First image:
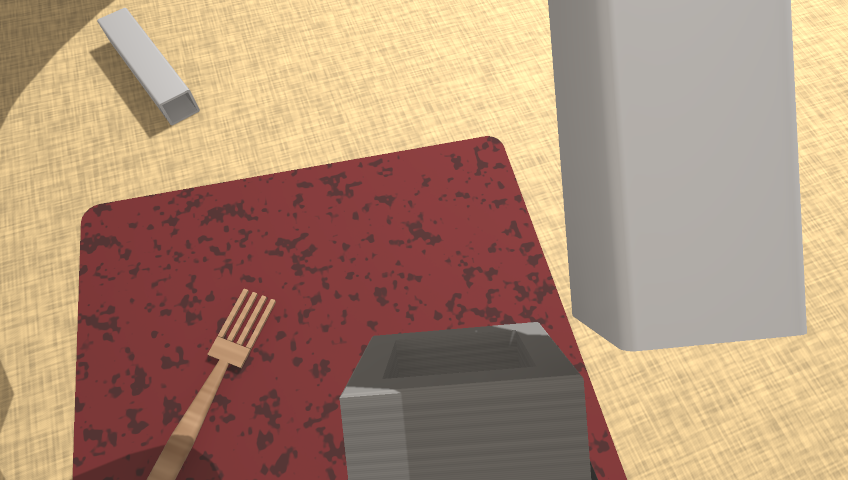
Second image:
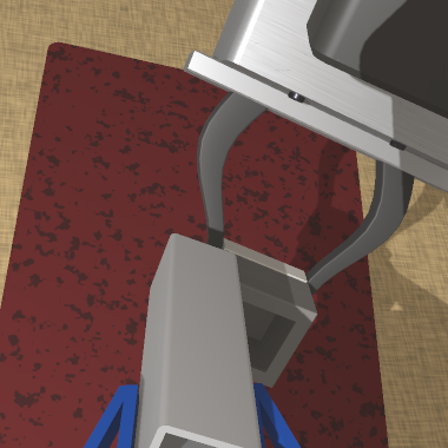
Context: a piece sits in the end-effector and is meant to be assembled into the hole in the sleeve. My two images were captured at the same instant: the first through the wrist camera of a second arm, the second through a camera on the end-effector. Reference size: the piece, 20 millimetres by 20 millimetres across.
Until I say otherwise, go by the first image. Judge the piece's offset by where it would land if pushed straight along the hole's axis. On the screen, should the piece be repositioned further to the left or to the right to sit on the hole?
It should be repositioned further to the left.
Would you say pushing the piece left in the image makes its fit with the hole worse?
No
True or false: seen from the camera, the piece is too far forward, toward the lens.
True
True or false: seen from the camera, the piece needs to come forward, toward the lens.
False
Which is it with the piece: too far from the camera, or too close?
Too close to the camera, 10.2 mm.
